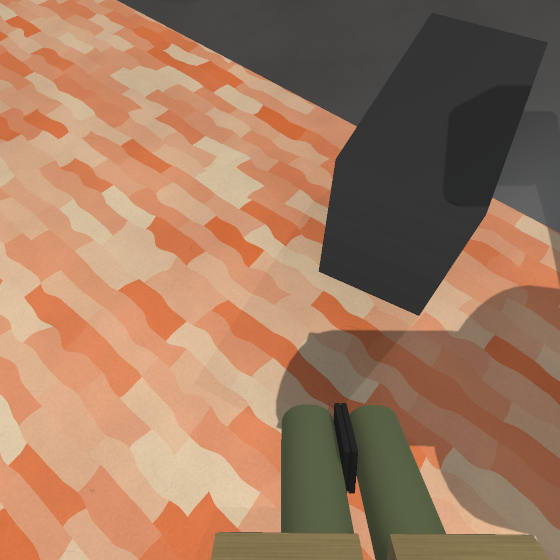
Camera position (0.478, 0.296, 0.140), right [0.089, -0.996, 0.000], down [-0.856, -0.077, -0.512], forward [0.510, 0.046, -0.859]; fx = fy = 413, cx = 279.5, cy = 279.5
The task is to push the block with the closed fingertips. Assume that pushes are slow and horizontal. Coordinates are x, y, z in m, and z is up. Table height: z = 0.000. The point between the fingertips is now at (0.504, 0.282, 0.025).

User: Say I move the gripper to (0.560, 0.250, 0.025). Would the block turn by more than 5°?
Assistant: Yes

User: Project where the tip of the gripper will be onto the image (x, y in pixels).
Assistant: (439, 257)

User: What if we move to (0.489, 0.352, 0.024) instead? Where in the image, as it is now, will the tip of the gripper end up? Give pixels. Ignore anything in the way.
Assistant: (68, 458)

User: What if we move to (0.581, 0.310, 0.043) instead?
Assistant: (264, 160)

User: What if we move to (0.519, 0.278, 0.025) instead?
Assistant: (354, 367)

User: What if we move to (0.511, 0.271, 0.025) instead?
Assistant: (380, 399)

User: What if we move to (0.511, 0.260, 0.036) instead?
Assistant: (434, 391)
